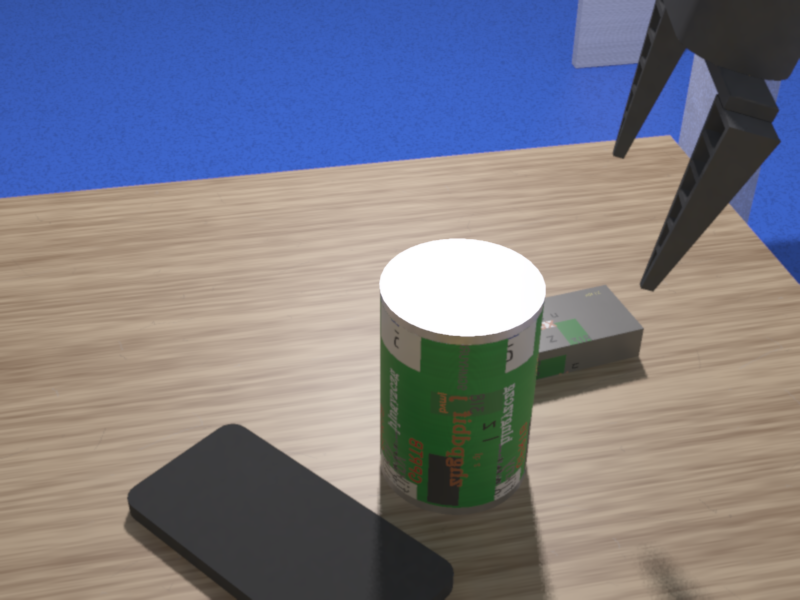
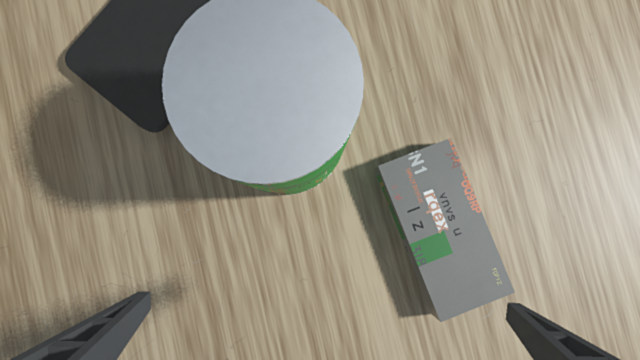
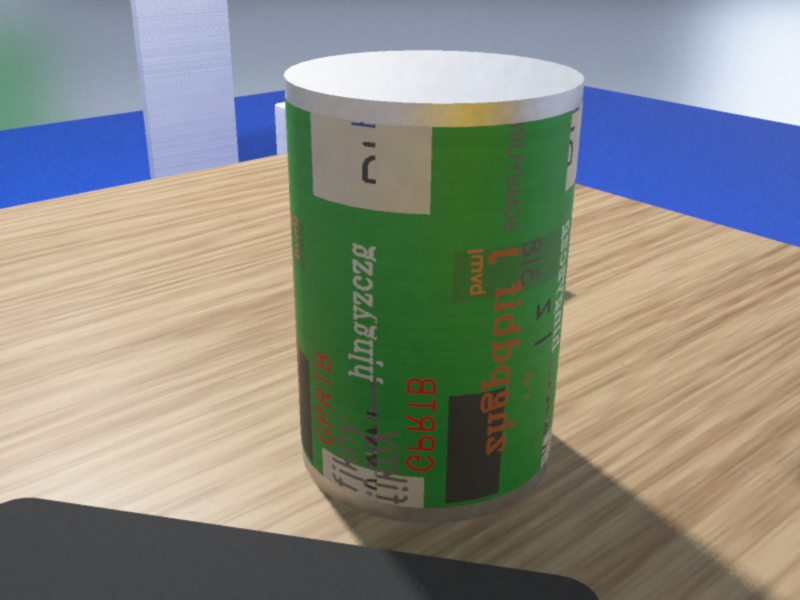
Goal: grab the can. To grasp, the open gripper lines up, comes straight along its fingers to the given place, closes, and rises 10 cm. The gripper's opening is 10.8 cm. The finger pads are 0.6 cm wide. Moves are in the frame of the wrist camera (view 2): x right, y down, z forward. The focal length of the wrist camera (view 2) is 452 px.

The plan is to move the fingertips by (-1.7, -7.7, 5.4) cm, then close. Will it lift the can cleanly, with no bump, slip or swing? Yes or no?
Yes

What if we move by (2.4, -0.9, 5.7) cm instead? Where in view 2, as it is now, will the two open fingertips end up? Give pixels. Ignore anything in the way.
(257, 244) and (508, 252)

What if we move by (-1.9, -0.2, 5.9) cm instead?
(158, 260) and (407, 267)

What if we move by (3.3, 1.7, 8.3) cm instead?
(283, 290) and (504, 297)

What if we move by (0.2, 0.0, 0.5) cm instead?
(163, 296) and (506, 306)

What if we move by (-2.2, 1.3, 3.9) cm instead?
(131, 307) and (407, 316)
